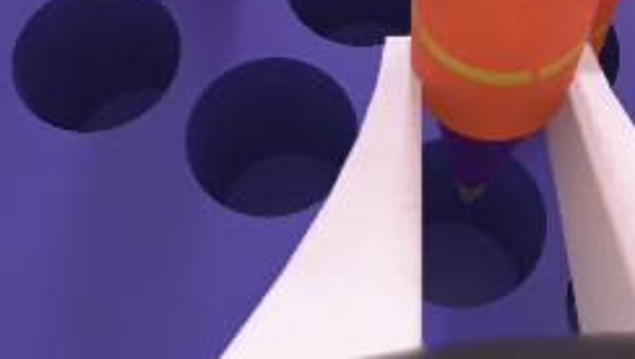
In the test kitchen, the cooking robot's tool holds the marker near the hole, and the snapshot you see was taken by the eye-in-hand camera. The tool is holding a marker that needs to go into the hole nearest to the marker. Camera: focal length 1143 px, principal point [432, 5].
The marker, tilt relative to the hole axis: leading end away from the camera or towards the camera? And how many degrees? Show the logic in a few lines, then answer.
If it were straight, the marker would be seen about 20° from end-on
It's seen about 20° from end-on
Its top leans 20 - 20 = 0°
So: 0°
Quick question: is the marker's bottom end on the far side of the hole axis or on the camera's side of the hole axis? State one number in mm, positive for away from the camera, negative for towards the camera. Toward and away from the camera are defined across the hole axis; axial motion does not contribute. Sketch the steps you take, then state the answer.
Leading end at [468, 196], hole at [458, 219]
Gap along the axis ≈ 1.1 mm
Pushed straight in, it lands at [468, 199]
Its miss has a component of 20.9 px away from the camera
Scale that way ≈ 7.38 px/mm
Offset = 20.9 / 7.38 = 2.8 mm
So: 2.8
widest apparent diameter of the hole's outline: 178 px
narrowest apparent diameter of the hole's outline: 170 px
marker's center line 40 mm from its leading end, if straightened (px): [493, 59]
